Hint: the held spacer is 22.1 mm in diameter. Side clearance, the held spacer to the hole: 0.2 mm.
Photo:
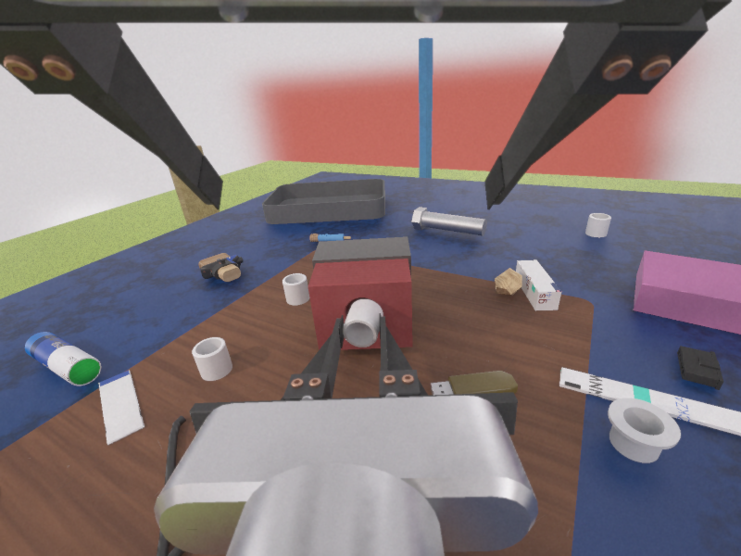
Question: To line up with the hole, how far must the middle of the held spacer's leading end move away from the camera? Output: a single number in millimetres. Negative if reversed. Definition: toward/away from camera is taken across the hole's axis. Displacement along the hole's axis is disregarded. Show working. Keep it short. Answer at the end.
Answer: Leading end at (366, 313), hole at (362, 312)
Gap along the axis ≈ 2.8 mm
Pushed straight in, it lands at (366, 310)
Its miss has a component of 2.4 px towards the camera
Scale that way ≈ 1.24 px/mm
Offset = 2.4 / 1.24 = 1.9 mm
Final answer: 1.9

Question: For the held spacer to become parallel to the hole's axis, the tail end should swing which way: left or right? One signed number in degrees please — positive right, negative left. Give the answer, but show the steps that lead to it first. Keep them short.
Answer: Leading end at (366, 313)
20 mm back along its center line: (360, 332)
If it were straight, that would be at (365, 331)
The difference has a component of 5.4 px left
At about 1.63 px/mm, that's 5.4 / 1.63 = 3.3 mm
Its tail end leans asin(3.3 / 20) = 9° that way, so its leading end points right
Final answer: 9
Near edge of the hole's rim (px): (363, 298)
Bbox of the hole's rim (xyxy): [345, 298, 379, 326]
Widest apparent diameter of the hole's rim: 34 px
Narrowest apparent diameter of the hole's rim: 28 px
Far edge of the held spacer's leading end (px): (365, 326)
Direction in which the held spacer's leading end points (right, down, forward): [0.19, -0.50, 0.85]
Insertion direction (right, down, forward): [0.02, -0.48, 0.88]
